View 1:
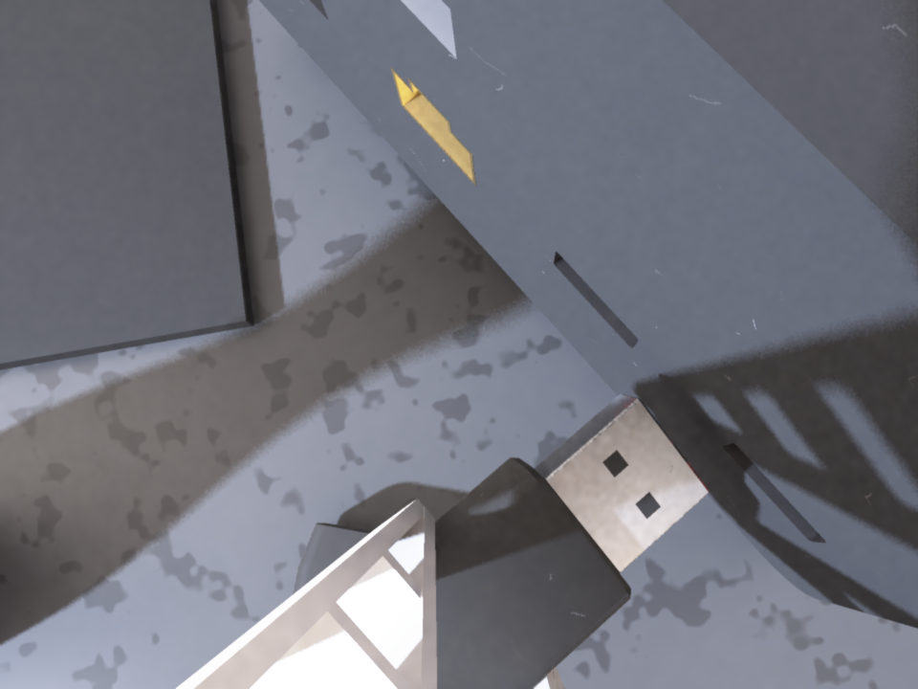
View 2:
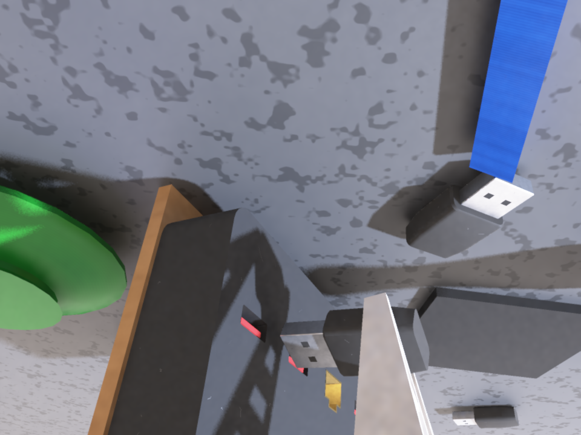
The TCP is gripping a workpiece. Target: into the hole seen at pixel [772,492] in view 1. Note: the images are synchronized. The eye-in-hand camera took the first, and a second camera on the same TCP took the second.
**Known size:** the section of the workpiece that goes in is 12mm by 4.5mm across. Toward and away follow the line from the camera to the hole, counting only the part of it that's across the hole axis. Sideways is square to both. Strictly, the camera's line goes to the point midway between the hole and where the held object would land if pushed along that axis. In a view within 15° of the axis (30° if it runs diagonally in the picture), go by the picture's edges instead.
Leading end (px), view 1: [665, 441]
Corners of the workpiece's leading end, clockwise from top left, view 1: [621, 391], [639, 397], [711, 492], [689, 482]
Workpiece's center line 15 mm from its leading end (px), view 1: [550, 543]
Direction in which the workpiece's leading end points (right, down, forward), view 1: [0.76, -0.63, 0.13]
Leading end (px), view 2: [290, 345]
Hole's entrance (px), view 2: [254, 324]
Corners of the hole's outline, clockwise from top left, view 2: [243, 303], [267, 324], [265, 343], [240, 323]
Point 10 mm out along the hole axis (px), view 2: [292, 319]
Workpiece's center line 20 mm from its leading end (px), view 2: [367, 342]
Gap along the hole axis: 4.7 mm
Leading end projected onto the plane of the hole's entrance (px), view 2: [273, 347]
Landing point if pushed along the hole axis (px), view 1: [701, 409]
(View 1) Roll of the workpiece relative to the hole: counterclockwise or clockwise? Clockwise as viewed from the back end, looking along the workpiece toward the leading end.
Clockwise
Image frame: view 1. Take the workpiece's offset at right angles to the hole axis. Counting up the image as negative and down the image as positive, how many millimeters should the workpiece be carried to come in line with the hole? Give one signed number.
+10.2 mm
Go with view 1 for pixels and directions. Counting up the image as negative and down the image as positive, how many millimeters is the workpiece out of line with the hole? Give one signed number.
-10.2 mm
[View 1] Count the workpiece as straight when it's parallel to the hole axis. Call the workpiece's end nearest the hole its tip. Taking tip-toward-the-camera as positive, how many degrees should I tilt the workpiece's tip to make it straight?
3 degrees
